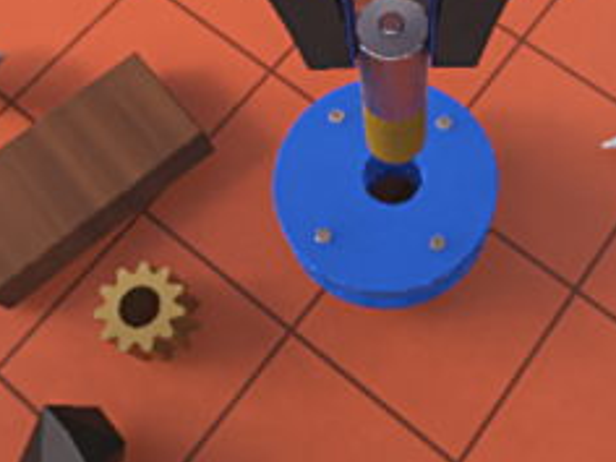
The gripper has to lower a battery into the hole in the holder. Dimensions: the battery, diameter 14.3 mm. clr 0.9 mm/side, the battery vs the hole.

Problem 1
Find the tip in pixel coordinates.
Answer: (396, 136)
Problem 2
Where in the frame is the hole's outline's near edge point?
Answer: (394, 204)
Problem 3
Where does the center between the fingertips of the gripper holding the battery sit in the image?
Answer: (392, 44)
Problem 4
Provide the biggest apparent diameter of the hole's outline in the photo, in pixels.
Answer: 59 px
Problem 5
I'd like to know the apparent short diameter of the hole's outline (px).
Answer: 56 px
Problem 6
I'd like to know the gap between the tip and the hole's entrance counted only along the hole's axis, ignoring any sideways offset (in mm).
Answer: 29 mm
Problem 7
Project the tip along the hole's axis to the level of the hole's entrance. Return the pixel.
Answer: (397, 176)
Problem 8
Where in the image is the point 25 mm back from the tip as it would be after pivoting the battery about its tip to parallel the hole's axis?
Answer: (394, 93)
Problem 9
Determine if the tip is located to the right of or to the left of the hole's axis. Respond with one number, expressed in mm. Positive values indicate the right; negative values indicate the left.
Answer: 1
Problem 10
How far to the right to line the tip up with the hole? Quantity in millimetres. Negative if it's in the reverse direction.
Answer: -1
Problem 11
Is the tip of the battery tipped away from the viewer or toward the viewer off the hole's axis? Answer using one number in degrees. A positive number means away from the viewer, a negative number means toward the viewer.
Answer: -3
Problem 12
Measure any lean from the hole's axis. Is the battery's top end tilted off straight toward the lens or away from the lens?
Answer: Away from the lens, 3 degrees.
